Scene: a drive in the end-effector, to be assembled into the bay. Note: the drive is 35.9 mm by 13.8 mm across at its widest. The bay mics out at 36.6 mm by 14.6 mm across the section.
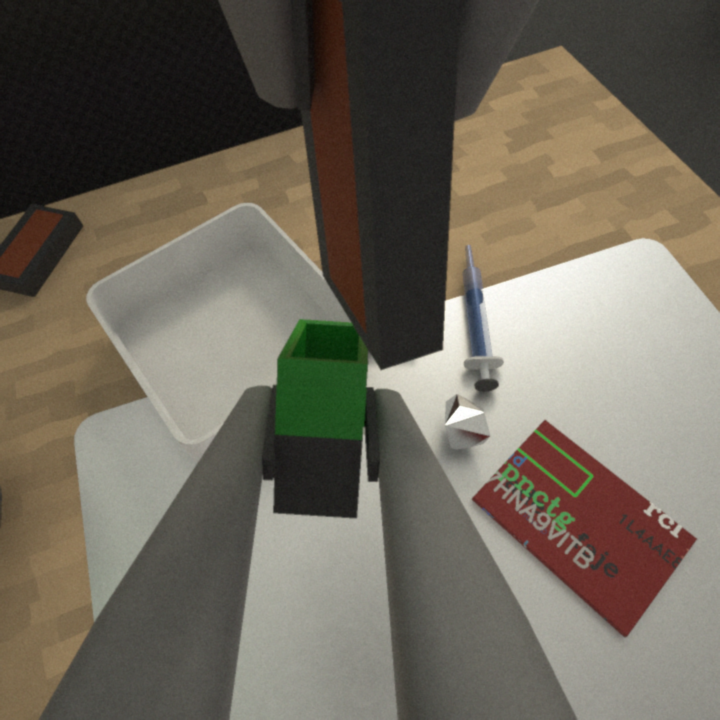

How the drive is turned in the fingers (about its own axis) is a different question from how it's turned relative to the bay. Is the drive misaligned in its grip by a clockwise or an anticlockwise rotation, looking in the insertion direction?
Anticlockwise
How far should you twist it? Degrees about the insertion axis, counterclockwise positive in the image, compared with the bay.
-22.1
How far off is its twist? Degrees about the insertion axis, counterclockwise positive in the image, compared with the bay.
+22.1
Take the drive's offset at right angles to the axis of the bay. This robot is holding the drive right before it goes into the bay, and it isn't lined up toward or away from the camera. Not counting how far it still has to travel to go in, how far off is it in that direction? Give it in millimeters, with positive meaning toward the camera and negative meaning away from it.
+8.6 mm
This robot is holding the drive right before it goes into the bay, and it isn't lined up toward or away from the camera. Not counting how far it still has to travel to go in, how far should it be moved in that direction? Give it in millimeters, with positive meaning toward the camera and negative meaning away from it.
-8.6 mm
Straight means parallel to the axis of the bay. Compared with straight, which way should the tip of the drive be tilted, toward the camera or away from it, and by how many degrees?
Toward the camera, 28.2°
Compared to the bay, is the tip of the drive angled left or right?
Right.
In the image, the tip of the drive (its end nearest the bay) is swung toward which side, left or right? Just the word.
right
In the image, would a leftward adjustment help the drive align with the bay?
Yes
